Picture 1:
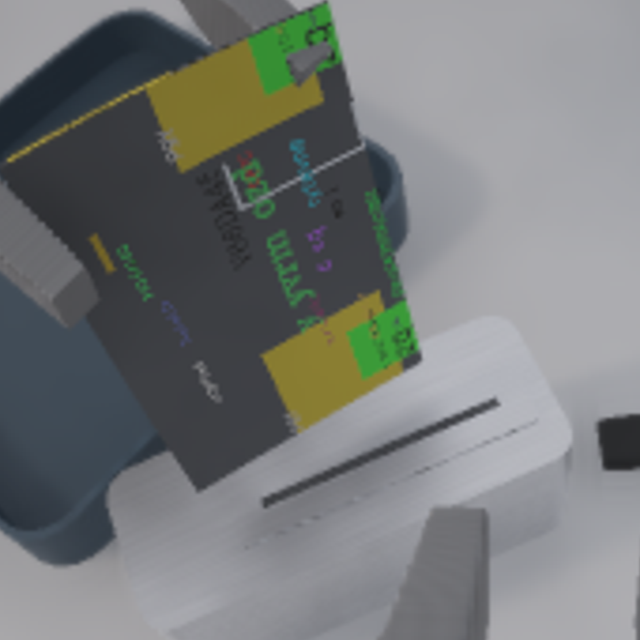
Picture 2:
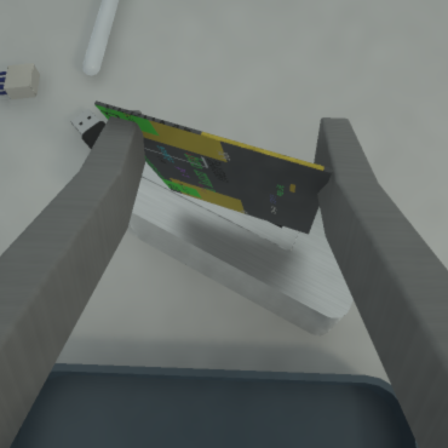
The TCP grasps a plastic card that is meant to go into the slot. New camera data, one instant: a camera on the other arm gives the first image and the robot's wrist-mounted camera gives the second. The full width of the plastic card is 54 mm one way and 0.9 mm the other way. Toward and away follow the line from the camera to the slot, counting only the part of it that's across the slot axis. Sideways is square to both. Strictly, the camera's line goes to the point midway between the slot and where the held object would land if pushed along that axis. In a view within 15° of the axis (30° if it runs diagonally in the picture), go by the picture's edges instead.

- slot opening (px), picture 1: (380, 452)
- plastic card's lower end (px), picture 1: (310, 425)
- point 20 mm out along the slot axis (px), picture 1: (365, 408)
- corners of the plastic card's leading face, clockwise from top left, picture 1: (202, 487), (415, 362), (417, 365), (204, 490)
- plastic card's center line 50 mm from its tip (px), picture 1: (233, 250)
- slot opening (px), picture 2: (220, 194)
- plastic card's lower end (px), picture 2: (238, 210)
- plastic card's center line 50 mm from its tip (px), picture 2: (224, 177)
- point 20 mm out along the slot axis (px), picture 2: (218, 174)
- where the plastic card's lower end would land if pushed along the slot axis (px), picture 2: (238, 220)
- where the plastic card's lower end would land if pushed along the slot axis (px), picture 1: (321, 448)

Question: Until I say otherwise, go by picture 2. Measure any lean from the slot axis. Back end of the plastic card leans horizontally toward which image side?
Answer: Left

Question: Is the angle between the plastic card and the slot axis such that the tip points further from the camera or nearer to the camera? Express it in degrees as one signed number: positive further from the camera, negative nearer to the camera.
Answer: +9.5

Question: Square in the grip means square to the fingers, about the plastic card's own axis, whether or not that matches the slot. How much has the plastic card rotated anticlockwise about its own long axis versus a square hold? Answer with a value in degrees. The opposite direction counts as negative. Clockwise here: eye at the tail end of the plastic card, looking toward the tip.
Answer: -16.3

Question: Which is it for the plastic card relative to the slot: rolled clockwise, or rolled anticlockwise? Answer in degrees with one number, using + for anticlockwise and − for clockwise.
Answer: +8.6

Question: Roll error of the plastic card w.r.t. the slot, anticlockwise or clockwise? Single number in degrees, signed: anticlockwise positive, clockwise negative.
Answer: +8.6

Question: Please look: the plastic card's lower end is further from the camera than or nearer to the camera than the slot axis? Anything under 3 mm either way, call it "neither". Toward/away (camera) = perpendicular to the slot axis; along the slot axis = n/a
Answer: nearer

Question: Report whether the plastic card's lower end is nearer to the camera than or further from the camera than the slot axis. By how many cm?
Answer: nearer, 1.1 cm
